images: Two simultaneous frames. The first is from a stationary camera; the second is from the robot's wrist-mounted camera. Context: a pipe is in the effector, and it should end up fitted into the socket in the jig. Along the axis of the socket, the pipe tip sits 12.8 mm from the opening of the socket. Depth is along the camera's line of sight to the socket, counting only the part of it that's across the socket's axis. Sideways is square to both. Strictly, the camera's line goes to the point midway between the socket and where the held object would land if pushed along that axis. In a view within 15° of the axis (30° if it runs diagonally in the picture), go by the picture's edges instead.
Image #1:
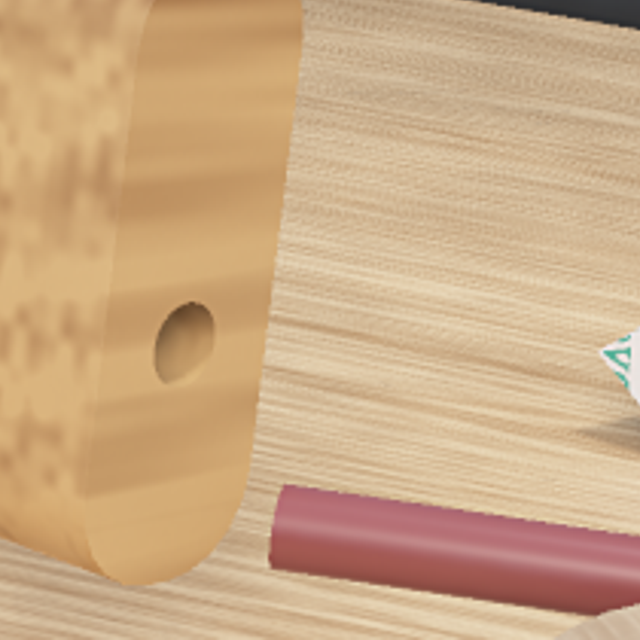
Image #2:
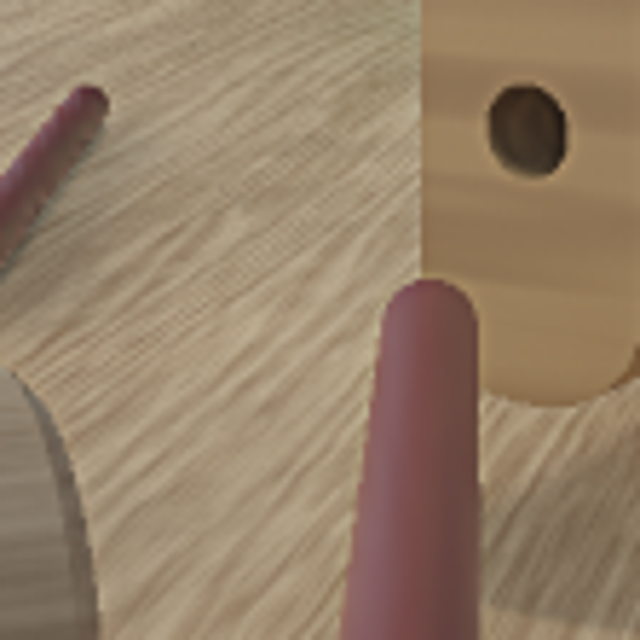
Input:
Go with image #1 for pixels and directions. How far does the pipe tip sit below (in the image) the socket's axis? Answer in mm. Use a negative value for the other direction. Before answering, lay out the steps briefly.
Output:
Tip at (278, 526), socket at (184, 344)
Gap along the axis ≈ 12.8 mm
Pushed straight in, it lands at (163, 485)
Its miss has a component of 140.1 px down in the image
Scale that way ≈ 12.47 px/mm
Offset = 140.1 / 12.47 = 11.2 mm
Final answer: 11.2
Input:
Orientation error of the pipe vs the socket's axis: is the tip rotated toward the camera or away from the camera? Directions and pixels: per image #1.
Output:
Toward
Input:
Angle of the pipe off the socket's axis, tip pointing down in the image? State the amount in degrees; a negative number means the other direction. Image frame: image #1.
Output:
10
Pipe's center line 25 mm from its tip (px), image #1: (588, 572)
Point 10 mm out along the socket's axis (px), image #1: (275, 374)
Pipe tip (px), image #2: (429, 327)
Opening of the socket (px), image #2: (527, 131)
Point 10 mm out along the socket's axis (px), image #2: (456, 153)
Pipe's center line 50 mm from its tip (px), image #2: (414, 570)
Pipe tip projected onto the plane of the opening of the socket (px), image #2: (521, 290)
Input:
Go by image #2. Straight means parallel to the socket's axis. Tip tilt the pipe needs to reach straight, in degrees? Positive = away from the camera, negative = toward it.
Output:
-29°
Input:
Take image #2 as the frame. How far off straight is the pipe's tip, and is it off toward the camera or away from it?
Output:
29°, away from the camera
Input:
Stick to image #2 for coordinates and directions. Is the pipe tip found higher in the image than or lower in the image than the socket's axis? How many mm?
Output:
Lower, 10.7 mm
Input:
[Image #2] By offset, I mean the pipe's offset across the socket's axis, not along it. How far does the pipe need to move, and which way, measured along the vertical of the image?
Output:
10.7 mm toward the top
